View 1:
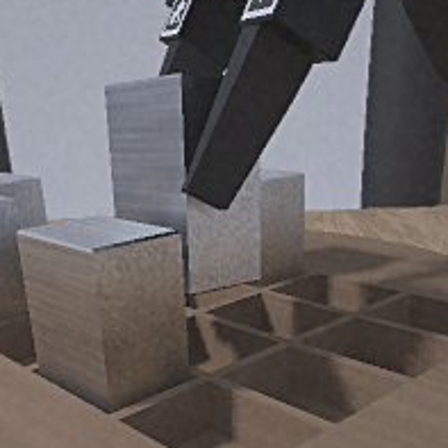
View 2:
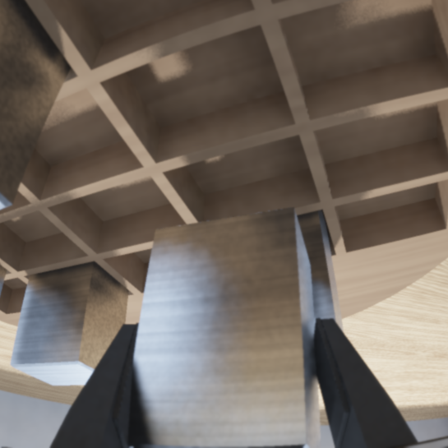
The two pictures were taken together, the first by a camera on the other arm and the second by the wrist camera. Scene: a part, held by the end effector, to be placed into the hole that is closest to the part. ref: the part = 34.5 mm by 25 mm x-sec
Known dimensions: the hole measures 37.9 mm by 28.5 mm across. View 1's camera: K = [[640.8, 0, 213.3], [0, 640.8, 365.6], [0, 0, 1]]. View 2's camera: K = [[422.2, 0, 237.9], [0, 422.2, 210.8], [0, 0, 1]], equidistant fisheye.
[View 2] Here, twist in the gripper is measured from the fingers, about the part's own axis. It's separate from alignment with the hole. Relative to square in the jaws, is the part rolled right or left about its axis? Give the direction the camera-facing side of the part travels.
left

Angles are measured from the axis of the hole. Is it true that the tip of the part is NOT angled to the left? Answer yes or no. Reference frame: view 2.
yes

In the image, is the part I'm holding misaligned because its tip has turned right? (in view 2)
Yes

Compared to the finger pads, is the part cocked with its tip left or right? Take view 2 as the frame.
right

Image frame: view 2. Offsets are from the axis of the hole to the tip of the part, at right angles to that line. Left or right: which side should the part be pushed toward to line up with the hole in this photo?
right

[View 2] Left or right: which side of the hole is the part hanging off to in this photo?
left

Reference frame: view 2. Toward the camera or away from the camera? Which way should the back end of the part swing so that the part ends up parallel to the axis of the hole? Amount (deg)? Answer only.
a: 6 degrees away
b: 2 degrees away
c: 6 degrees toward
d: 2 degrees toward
b

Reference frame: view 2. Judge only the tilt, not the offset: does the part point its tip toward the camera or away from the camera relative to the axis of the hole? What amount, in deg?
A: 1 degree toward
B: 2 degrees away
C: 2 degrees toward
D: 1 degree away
B

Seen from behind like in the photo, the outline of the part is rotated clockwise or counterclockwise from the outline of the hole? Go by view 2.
clockwise

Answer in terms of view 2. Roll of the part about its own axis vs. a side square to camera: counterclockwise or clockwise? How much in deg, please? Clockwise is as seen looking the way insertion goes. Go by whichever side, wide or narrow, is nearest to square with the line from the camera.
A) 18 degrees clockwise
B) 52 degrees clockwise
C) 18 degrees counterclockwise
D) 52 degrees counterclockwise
C

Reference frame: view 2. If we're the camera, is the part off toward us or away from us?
away from us

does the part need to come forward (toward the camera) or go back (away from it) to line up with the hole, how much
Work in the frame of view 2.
forward, 1.8 mm

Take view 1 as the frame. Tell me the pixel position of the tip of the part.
[188, 279]

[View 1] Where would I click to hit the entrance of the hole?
[201, 340]

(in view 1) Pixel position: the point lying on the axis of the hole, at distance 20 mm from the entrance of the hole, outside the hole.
[197, 275]

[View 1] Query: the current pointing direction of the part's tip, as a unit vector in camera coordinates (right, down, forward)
[0.03, 0.94, 0.34]

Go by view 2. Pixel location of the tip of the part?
[236, 246]

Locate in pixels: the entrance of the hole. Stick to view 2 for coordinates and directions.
[245, 187]

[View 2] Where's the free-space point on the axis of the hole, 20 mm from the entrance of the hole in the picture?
[248, 247]

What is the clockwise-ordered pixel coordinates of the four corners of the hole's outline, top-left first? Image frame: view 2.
[162, 172], [299, 134], [320, 202], [203, 229]

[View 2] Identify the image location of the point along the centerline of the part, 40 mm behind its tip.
[230, 399]

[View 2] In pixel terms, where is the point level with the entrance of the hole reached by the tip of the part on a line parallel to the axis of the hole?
[235, 192]

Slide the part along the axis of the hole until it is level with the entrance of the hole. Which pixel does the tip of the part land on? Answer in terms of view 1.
[191, 338]

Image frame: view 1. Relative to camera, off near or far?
Far

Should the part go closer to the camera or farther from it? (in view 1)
Closer

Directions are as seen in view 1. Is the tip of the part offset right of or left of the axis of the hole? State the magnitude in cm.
left, 0.28 cm

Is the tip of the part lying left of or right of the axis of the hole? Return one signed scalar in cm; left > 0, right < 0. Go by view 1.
0.28

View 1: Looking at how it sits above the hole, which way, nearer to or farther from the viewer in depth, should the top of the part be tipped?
Toward the viewer
